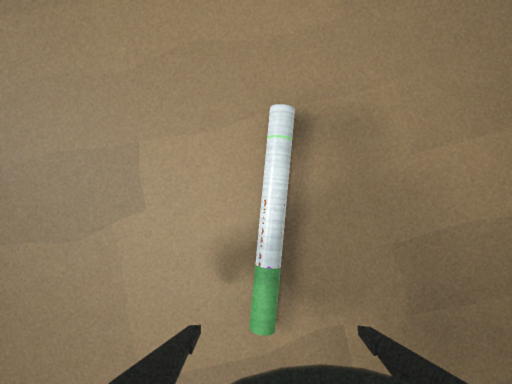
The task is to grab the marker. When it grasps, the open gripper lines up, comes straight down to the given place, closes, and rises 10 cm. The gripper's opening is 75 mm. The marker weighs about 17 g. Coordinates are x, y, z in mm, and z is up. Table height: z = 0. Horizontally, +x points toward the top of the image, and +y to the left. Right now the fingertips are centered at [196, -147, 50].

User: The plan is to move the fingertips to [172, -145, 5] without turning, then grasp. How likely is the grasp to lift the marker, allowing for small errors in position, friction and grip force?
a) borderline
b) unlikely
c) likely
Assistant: b

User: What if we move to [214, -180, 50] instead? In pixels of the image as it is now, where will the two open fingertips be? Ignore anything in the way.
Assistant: [268, 291] and [425, 292]
